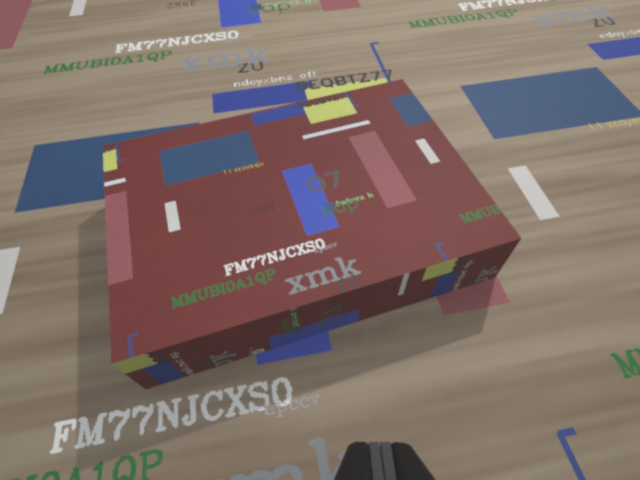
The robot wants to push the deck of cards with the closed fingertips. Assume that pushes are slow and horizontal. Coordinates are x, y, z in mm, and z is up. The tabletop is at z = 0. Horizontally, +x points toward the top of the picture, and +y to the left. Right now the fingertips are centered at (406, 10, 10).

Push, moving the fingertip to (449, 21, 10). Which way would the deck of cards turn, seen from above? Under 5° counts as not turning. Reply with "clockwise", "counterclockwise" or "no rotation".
no rotation

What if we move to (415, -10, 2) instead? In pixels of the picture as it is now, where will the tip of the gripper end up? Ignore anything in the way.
(462, 408)

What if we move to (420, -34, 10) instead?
(571, 375)
